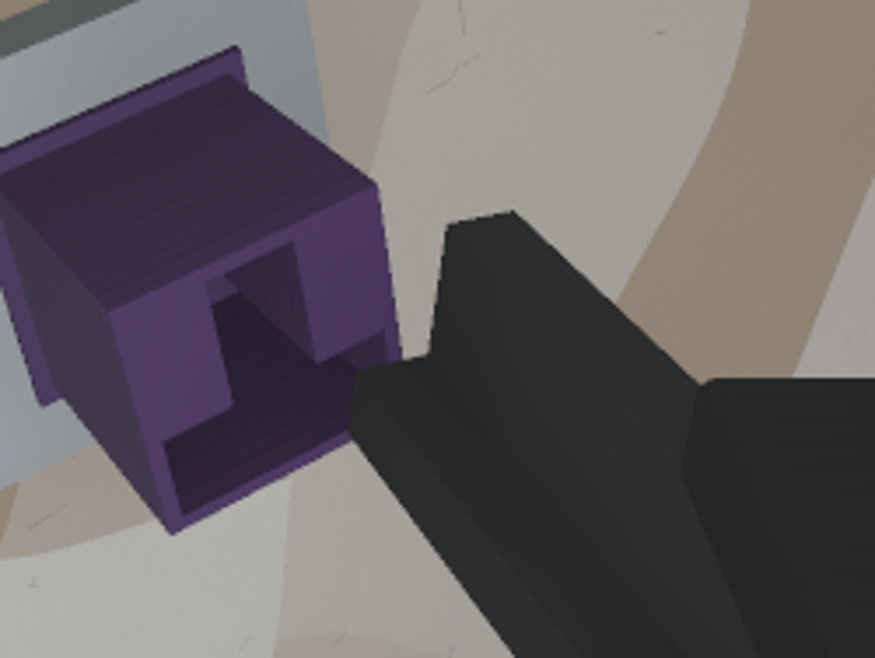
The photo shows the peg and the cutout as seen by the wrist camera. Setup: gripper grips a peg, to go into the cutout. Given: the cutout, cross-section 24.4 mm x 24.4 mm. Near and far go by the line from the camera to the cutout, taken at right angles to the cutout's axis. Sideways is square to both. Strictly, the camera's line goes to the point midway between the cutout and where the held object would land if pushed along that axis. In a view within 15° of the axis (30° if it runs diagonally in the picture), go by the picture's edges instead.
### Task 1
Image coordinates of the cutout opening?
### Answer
(271, 365)

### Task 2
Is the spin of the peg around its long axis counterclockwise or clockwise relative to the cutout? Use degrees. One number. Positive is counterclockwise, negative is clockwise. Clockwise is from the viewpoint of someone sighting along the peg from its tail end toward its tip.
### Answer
-12

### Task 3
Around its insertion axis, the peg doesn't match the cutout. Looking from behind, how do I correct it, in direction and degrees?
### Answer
Counter-clockwise by 12°

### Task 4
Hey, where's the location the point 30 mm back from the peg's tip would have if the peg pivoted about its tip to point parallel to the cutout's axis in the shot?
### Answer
(692, 497)

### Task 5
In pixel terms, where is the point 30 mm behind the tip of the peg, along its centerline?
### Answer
(658, 527)

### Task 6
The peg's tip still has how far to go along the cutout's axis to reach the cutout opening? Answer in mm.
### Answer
4.7 mm

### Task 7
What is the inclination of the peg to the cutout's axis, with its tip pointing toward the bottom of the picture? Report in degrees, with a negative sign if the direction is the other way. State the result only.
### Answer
-7

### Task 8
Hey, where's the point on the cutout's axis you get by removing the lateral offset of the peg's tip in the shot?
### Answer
(297, 391)

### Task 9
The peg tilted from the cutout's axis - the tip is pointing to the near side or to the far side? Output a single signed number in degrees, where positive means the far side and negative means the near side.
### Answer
+1

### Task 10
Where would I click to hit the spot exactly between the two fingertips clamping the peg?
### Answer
(748, 610)

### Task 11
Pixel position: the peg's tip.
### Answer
(464, 316)

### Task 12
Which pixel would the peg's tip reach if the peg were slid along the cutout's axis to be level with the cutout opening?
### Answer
(435, 293)

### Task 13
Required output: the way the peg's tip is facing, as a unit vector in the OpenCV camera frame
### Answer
[-0.35, -0.52, 0.78]

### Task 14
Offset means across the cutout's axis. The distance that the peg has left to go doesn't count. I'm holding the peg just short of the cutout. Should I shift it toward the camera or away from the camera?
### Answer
I should shift it toward the camera.

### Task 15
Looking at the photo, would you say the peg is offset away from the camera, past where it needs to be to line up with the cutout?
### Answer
Yes
